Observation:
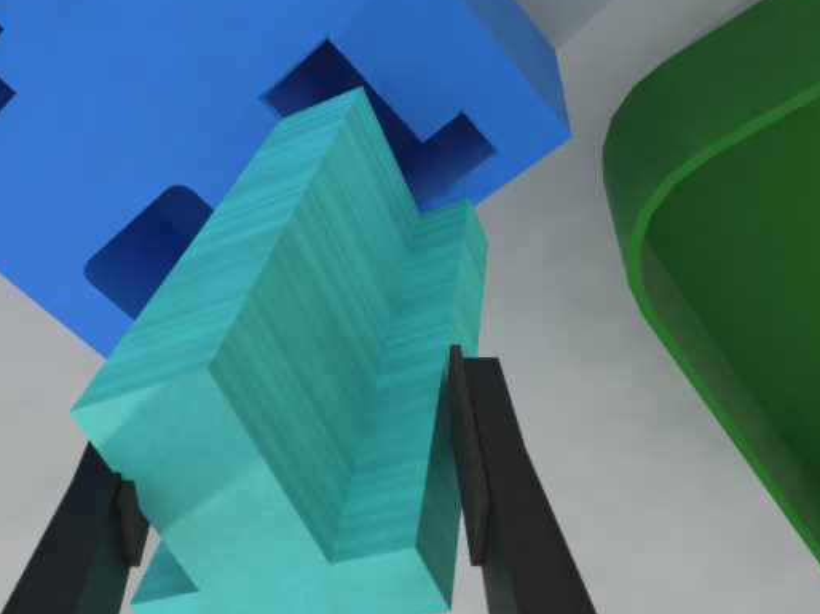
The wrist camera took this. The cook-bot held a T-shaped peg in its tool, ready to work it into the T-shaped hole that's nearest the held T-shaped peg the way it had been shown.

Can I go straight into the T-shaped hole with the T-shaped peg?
Not yet. Tilt the T-shaped peg's tail end 3.8° right and 2.6° to the far side, pivoting on its tip. Turn it 17.2° counterclockwise, as seen from its tail end. Shift the T-shaped peg 3 mm left and 6 mm to the near side. Then push it straight in.
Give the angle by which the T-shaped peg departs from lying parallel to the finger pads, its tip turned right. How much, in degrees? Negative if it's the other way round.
10.5
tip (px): (362, 191)
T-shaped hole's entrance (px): (361, 141)
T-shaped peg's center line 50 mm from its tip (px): (307, 325)
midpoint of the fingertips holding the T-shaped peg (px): (313, 372)
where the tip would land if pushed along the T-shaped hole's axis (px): (368, 169)
